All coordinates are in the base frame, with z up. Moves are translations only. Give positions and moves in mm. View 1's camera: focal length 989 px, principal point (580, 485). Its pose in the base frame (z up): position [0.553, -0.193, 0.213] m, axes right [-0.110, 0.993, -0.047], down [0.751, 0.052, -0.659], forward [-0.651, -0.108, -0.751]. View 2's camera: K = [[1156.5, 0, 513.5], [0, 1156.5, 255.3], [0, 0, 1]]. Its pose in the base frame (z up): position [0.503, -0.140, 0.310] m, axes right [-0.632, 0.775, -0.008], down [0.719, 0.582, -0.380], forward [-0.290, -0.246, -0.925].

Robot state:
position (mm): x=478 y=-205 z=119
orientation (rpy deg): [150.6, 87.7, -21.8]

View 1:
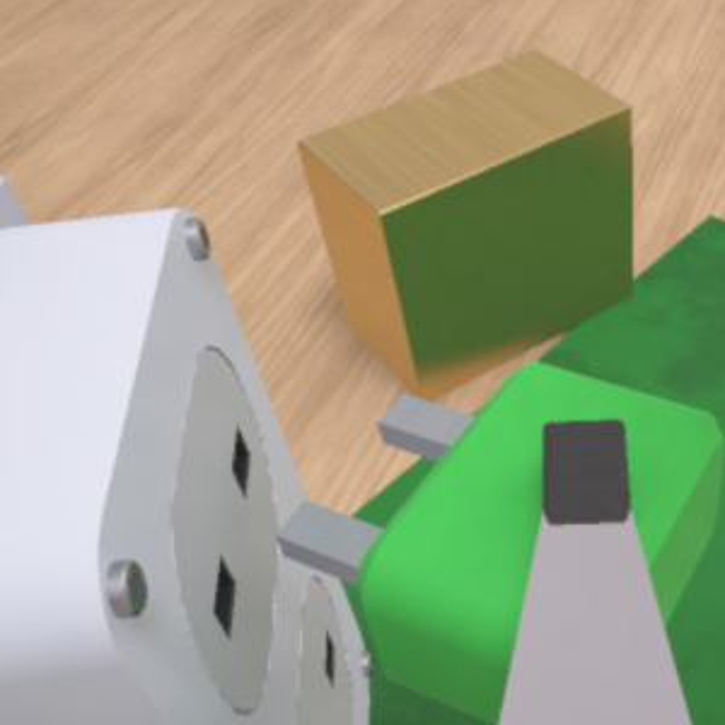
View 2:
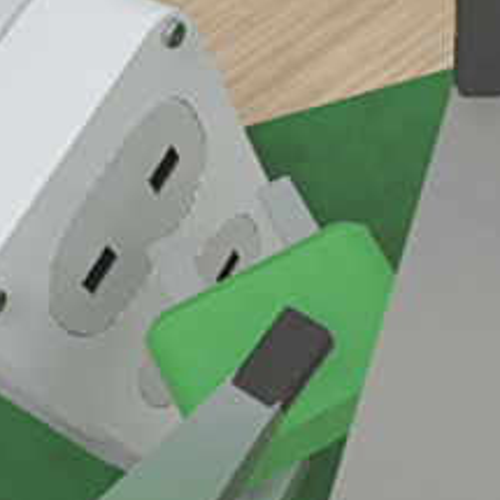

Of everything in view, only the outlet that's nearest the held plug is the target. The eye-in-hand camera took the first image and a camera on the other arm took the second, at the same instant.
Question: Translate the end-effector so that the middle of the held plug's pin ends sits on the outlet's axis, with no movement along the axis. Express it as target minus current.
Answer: x=7 y=2 z=0

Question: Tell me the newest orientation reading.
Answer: [150.6, 87.7, -21.8]
